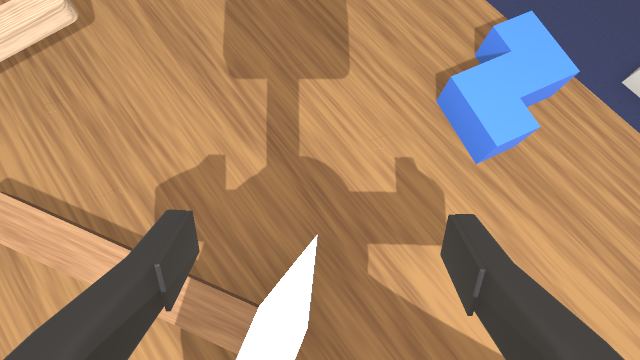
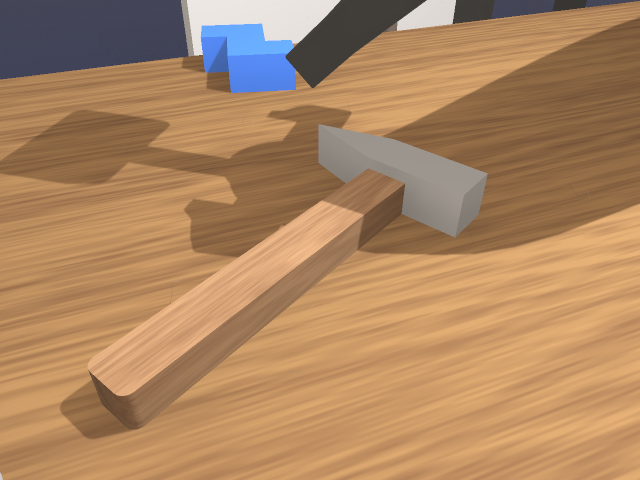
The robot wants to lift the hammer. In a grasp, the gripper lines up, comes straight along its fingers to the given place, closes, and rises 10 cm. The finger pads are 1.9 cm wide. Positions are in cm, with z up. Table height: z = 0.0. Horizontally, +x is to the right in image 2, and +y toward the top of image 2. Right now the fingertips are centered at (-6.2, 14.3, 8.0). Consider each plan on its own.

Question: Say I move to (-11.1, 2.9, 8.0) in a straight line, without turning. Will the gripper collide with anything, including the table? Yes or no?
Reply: No

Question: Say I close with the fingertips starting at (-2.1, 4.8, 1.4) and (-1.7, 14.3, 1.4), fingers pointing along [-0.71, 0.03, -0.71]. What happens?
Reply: It's held firmly, and lifts cleanly.

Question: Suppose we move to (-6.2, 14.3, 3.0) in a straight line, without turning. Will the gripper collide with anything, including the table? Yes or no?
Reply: No
